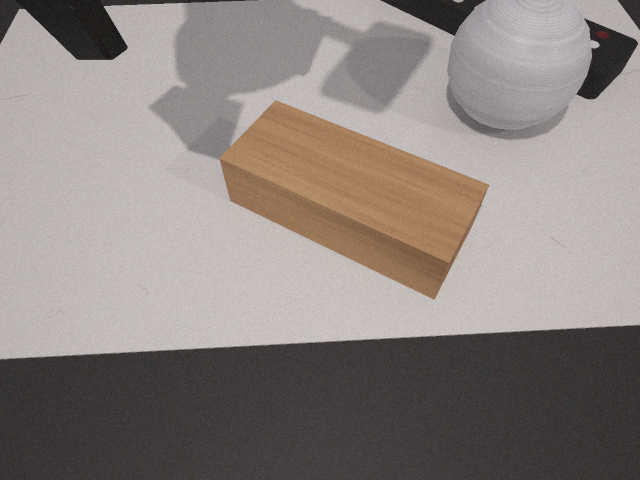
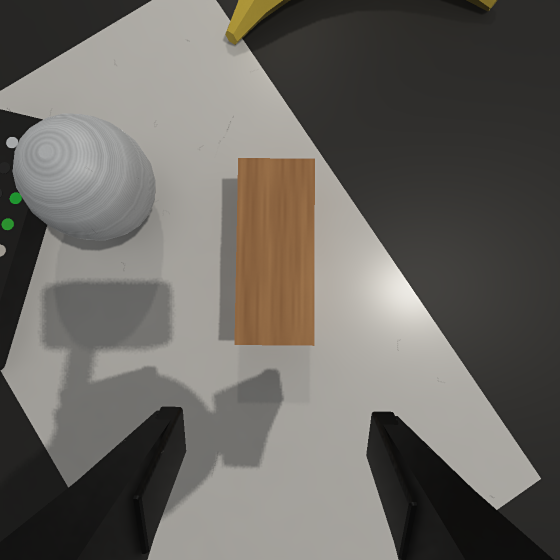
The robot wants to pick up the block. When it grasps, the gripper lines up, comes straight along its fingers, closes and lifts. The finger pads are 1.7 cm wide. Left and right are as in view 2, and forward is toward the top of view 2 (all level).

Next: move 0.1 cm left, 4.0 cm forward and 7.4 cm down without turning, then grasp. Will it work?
Yes

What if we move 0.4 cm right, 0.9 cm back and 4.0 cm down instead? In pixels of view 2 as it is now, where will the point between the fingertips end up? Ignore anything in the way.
(285, 415)

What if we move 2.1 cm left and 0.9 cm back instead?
(216, 459)
